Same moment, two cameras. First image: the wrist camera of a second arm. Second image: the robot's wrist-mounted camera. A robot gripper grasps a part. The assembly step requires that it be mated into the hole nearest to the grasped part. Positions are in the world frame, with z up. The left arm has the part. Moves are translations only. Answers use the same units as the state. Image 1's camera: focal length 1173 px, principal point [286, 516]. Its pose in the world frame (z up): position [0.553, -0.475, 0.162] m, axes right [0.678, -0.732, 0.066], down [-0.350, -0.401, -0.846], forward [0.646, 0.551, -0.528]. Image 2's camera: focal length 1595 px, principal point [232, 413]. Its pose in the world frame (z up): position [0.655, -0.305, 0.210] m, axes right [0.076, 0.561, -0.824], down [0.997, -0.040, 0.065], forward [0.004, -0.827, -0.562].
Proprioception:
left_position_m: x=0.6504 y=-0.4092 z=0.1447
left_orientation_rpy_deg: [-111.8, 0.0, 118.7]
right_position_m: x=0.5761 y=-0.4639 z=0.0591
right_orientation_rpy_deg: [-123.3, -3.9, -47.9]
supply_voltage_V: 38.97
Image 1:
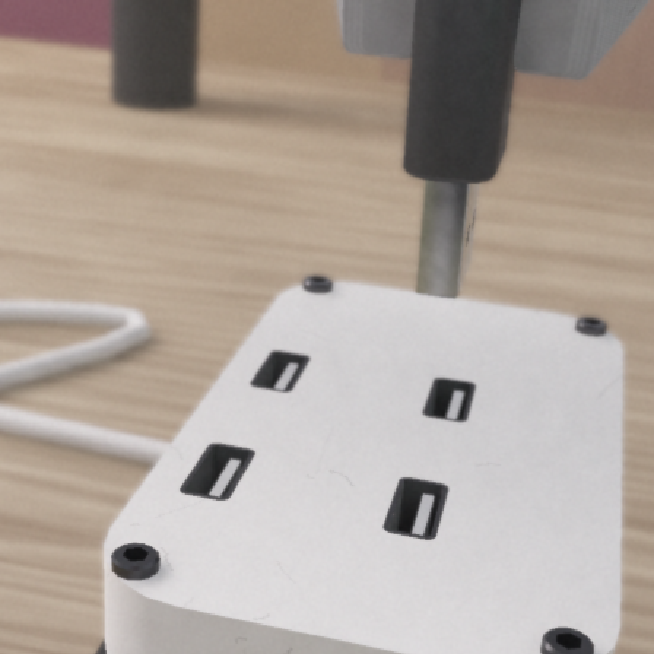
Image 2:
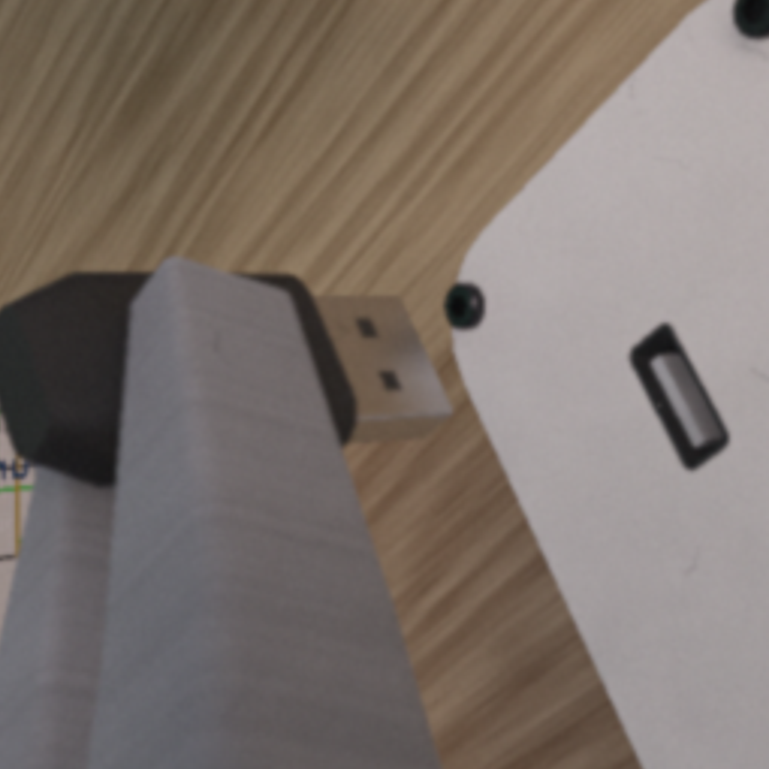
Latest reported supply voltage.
38.97 V
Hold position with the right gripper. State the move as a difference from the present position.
x=0.0000 y=0.0000 z=0.0000
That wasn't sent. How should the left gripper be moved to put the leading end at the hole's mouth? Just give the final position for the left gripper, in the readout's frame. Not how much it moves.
x=0.6549 y=-0.4071 z=0.1135
